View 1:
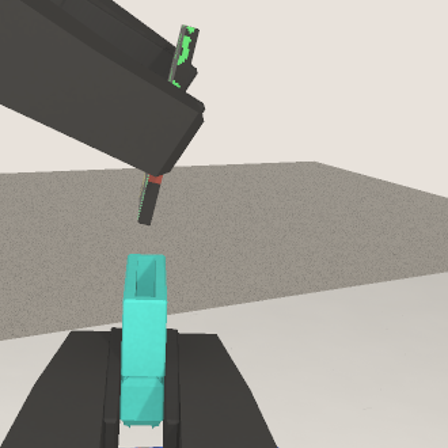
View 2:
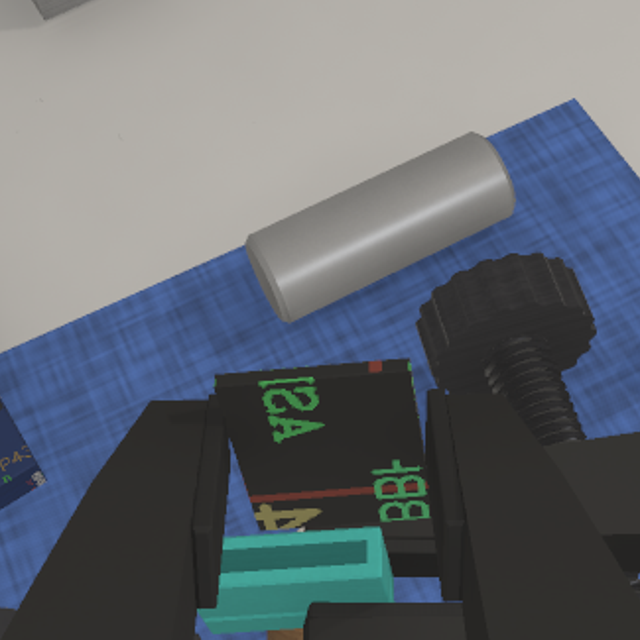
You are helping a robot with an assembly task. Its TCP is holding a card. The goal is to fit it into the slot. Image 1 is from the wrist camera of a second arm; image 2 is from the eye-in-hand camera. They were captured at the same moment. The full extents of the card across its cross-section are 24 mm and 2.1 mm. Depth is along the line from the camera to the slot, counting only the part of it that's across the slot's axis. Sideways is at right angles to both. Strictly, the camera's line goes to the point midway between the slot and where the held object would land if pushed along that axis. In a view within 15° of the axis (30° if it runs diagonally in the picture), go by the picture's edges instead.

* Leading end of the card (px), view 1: (144, 209)
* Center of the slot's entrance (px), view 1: (145, 275)
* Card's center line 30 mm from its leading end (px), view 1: (187, 38)
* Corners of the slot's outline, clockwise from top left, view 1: (137, 256), (155, 256), (155, 297), (135, 296)
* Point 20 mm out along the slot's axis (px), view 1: (149, 170)
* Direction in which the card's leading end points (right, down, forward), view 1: [-0.24, 0.96, 0.16]
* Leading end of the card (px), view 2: (346, 518)
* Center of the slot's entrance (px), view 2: (281, 557)
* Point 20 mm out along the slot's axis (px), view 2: (258, 507)
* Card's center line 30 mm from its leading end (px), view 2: (314, 382)
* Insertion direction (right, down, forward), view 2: [0.09, 0.58, 0.81]
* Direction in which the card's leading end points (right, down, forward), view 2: [0.11, 0.73, 0.67]
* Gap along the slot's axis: 15.3 mm
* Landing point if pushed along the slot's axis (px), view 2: (358, 556)
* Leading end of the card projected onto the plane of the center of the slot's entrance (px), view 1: (141, 294)
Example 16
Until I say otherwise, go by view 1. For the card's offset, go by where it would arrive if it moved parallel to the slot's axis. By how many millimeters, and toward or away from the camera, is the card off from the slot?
11.4 mm toward the camera.
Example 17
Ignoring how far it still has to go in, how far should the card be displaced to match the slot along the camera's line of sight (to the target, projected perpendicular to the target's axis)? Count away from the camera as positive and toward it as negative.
+11.4 mm
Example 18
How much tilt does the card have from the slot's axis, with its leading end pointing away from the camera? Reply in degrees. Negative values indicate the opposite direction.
-1.0
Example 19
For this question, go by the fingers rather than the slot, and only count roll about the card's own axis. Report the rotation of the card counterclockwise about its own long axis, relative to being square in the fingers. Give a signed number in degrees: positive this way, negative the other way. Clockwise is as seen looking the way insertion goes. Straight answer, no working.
-1.5
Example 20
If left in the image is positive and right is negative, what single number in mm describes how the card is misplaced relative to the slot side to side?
+0.6 mm
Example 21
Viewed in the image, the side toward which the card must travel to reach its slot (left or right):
Right
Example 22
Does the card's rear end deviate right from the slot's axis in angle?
Yes
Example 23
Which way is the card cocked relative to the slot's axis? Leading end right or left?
Left
